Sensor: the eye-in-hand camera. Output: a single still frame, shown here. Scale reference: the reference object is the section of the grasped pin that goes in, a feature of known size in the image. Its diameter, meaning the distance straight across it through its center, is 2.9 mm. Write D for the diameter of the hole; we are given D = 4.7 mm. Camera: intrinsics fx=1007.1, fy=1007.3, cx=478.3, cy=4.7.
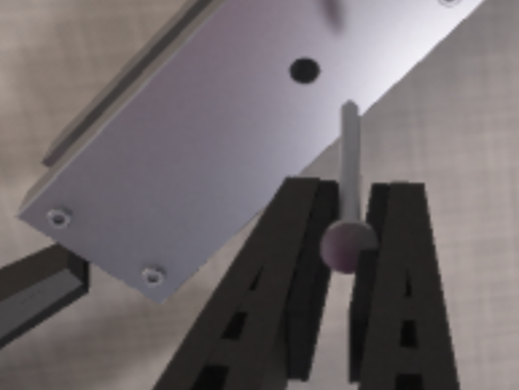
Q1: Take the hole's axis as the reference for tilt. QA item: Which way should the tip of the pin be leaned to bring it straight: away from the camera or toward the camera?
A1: The tip should be leaned 11° toward the camera.

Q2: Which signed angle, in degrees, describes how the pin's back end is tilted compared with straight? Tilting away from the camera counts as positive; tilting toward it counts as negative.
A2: -11°

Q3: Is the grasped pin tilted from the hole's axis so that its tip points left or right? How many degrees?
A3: 0 degrees
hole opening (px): (305, 71)
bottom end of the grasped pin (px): (350, 100)
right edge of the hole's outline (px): (319, 72)
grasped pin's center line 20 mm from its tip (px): (349, 151)
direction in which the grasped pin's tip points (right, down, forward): [-0.12, -0.26, 0.96]
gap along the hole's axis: 9.3 mm
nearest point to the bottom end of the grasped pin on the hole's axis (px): (301, 100)
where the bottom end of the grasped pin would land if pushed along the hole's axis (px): (350, 71)
